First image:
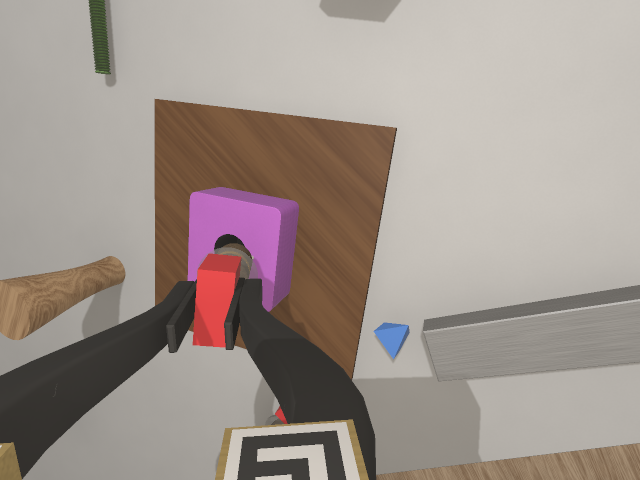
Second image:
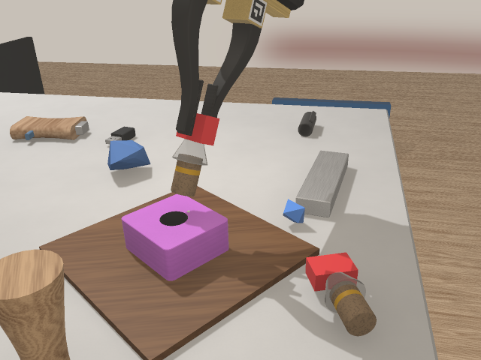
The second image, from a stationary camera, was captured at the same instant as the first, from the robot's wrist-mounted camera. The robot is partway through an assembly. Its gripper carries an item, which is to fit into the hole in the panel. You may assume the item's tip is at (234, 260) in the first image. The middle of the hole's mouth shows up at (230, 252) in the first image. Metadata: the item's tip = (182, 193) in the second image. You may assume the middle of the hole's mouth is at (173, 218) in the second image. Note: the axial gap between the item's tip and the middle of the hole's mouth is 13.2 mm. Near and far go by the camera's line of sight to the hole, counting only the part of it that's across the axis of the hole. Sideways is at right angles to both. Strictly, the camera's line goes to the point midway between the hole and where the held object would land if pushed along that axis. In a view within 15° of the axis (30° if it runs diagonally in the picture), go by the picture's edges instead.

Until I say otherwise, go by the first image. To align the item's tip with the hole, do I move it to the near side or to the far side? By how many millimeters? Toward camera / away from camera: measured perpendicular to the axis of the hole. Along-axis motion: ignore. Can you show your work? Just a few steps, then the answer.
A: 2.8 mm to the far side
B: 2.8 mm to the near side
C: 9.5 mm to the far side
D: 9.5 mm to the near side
The first image: leading end at (234, 260), hole at (230, 252)
The second image: leading end at (182, 193), hole at (173, 218)
Let g be the gap along the axis, d the offset away from the first image's camera, and s the offset downward in the first image
s ≈ 4.1 mm
In the first image it looks 0.0 mm out along the axis: 0.59 g + 0.81 d - 0.02 s = 0.0
In the second image it looks 15.2 mm out along the axis: 0.86 g - 0.48 d - 0.18 s = 15.2
Solving: g = 13.2 mm, d = -9.5 mm
Final answer: C

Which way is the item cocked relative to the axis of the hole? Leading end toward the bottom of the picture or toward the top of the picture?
Up

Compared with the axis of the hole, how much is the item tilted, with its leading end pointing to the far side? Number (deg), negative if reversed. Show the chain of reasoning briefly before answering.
Leading end at (234, 260)
50 mm back along its center line: (214, 307)
If it were straight, that would be at (150, 306)
The difference has a component of 44.5 px to the near side
At about 2.44 px/mm, that's 44.5 / 2.44 = 18.2 mm
Its tail end leans asin(18.2 / 50) = 21° that way, so its leading end points to the far side
Final answer: 21

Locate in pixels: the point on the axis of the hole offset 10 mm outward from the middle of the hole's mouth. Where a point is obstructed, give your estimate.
(218, 258)

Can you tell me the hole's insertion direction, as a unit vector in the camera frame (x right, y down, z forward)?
[0.33, -0.23, 0.92]

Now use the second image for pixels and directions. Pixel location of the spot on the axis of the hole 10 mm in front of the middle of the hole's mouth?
(172, 204)

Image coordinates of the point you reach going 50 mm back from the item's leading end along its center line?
(199, 116)

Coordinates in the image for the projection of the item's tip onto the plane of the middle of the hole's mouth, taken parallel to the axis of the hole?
(184, 211)

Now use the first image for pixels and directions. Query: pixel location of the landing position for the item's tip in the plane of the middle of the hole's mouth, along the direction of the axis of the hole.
(249, 252)

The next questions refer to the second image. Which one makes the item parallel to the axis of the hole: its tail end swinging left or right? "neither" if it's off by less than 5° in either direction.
Left

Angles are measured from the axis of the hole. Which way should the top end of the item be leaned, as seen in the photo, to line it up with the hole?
Left
